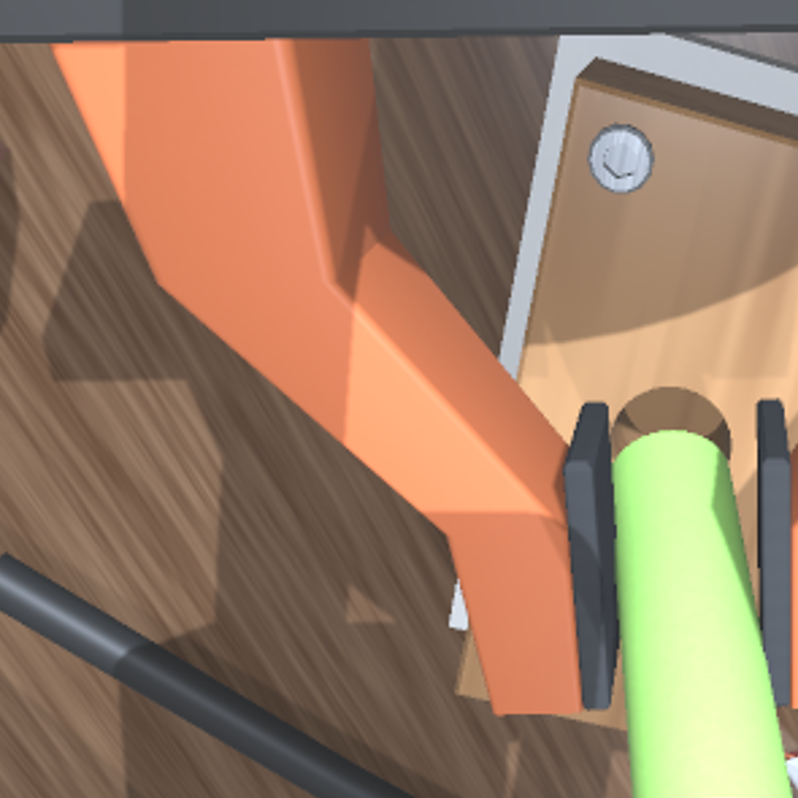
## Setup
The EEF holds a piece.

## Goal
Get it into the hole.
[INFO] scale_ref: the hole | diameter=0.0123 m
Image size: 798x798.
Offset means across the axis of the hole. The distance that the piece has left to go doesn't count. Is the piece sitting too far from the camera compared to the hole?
Yes

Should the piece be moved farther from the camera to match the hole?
No

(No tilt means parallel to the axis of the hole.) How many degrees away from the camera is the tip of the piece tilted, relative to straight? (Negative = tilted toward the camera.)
-14.5°

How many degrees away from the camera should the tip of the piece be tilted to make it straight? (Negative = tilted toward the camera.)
14.5°
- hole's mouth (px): (670, 445)
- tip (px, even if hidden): (669, 477)
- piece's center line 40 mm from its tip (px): (711, 795)
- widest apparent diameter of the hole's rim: 122 px
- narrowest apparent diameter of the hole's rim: 114 px
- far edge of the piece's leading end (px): (663, 520)
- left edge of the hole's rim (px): (610, 438)
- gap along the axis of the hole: 5.3 mm
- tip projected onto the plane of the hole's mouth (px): (671, 458)
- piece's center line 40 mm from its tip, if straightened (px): (648, 687)
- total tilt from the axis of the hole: 16.5°
